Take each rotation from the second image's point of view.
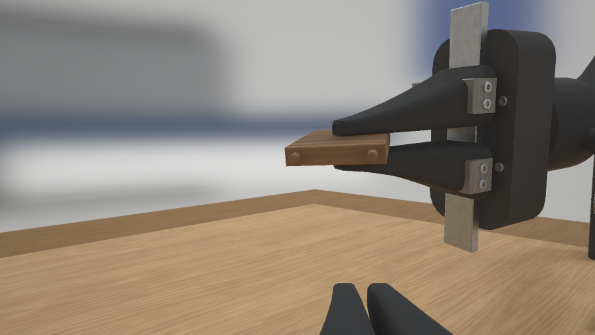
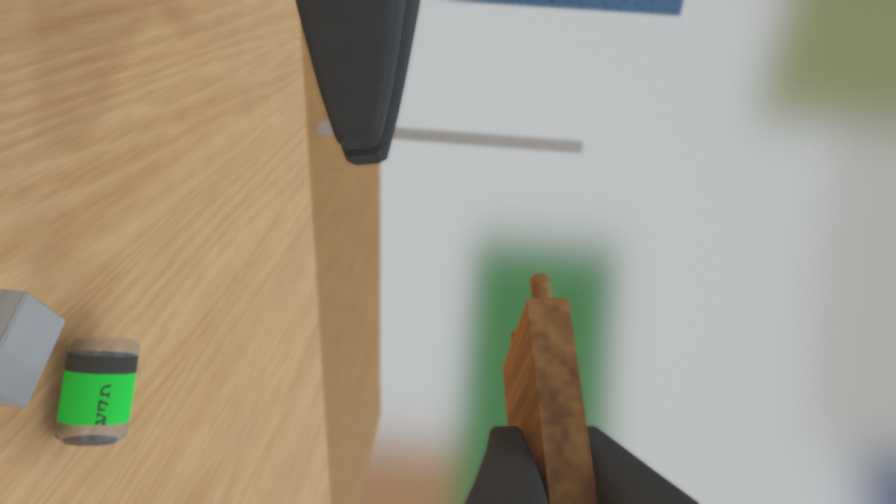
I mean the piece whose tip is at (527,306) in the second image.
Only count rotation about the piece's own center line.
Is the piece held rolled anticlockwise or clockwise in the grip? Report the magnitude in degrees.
1.9° clockwise
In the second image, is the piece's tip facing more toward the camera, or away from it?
away
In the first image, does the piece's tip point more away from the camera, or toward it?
toward
